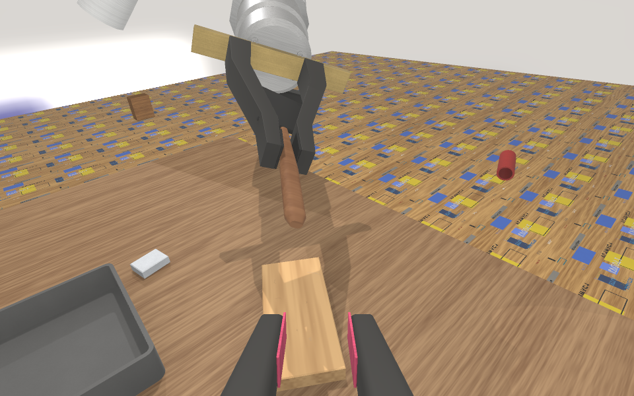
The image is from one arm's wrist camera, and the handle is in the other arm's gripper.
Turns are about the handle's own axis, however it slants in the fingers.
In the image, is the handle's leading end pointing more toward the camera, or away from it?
Toward
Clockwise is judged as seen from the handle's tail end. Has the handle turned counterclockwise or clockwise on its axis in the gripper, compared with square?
Counterclockwise
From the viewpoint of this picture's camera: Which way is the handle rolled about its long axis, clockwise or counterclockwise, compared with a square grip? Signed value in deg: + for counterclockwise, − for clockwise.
-10.5
